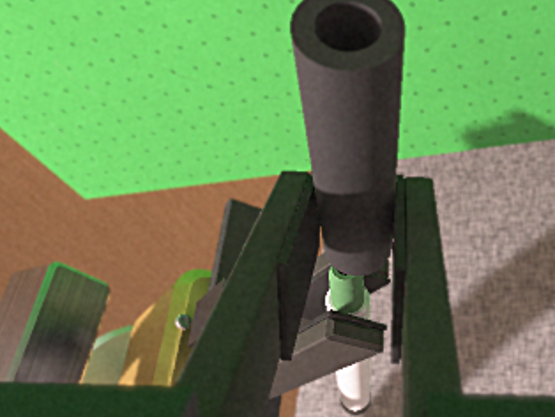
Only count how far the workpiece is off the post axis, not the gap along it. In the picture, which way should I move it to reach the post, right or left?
left

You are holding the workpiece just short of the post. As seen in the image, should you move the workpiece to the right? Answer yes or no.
No

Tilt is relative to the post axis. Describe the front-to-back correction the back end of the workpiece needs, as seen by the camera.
Leaning away from the camera

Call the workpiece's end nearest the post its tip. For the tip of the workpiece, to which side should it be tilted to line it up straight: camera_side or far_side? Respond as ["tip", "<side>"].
["tip", "camera_side"]

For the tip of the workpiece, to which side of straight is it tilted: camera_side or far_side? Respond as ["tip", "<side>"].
["tip", "far_side"]
